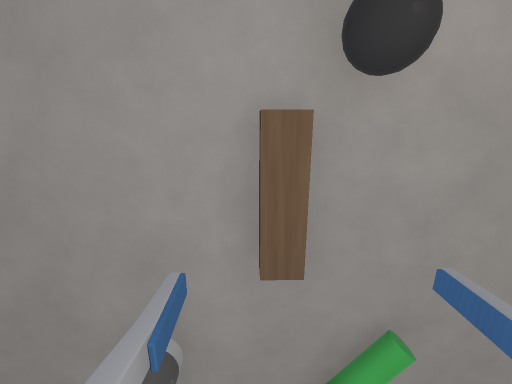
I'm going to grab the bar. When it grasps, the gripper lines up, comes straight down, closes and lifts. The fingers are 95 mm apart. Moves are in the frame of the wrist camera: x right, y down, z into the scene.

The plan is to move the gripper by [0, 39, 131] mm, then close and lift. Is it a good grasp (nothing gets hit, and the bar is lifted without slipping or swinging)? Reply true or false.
true

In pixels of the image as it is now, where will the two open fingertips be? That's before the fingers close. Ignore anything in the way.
[227, 271] and [329, 269]

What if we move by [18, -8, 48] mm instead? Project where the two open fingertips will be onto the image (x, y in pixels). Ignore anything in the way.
[241, 236] and [404, 234]

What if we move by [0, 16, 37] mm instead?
[206, 286] and [383, 283]

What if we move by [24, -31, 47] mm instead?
[252, 197] and [414, 196]

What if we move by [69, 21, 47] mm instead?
[331, 289] and [493, 286]

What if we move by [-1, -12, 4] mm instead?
[186, 249] and [424, 245]

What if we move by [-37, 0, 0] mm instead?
[88, 282] and [338, 278]

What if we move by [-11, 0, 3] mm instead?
[161, 279] and [401, 275]
